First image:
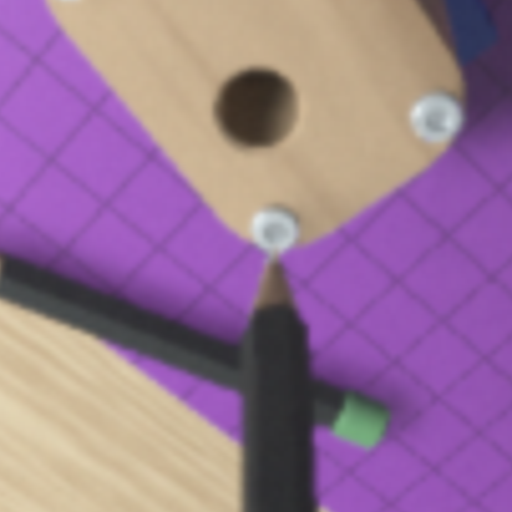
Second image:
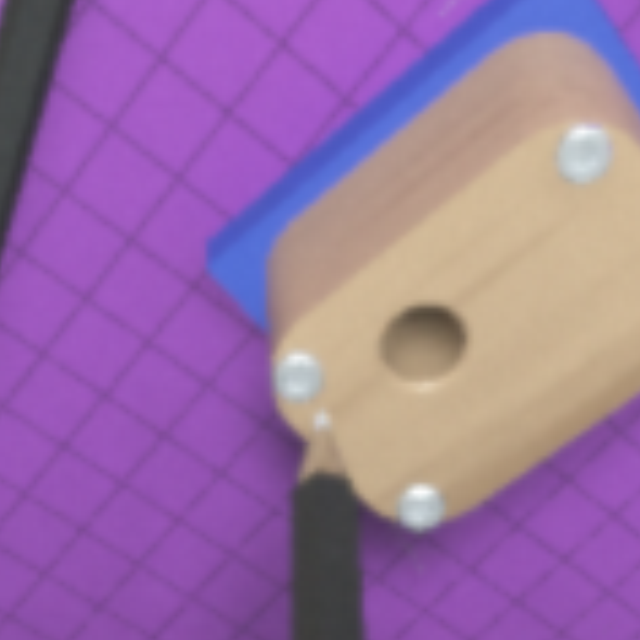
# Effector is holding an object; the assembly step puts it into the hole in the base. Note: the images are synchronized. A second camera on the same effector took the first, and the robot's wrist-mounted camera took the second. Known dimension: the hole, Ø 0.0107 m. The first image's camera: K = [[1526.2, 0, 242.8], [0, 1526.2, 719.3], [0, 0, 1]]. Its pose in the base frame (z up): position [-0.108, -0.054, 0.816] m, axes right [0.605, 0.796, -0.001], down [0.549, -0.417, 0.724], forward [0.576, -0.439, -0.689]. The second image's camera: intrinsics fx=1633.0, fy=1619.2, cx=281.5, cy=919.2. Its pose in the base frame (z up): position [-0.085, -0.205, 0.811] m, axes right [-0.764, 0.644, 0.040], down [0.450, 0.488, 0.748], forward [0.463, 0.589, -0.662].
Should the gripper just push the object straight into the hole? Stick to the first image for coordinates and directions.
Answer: No. Tilt the object's back end 2° towards the camera, pivoting on its leading end. Move the object 1.5 mm left and 13.8 mm towards the camera. Then guide it straight in.
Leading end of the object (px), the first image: (273, 249)
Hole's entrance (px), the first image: (259, 111)
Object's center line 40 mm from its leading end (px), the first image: (278, 439)
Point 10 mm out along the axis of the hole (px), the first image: (260, 146)
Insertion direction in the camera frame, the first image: [0.00, -0.72, 0.69]
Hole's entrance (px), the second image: (424, 348)
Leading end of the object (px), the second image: (321, 414)
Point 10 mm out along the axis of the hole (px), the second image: (432, 389)
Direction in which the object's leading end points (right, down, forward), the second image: [0.00, -0.75, 0.66]
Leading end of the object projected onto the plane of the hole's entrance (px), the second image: (316, 368)
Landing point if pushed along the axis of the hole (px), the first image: (272, 208)
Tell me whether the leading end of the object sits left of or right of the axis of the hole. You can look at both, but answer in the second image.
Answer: Left
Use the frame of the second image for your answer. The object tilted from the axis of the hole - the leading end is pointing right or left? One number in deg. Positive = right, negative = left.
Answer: +2
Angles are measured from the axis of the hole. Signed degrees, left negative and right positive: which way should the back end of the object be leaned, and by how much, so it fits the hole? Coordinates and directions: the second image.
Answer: +2°
